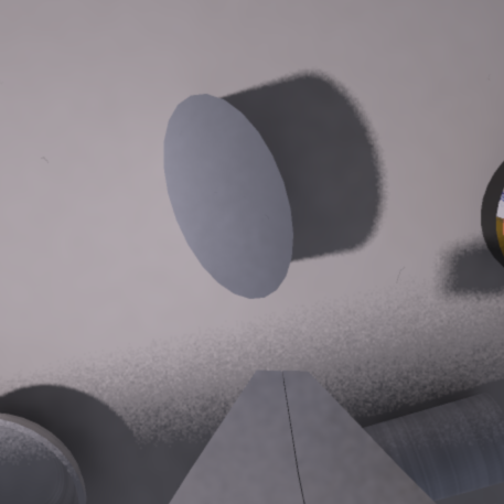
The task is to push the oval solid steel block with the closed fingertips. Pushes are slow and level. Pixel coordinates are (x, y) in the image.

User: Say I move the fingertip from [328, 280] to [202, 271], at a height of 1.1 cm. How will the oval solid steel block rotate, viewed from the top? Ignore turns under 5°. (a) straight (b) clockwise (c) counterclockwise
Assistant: b
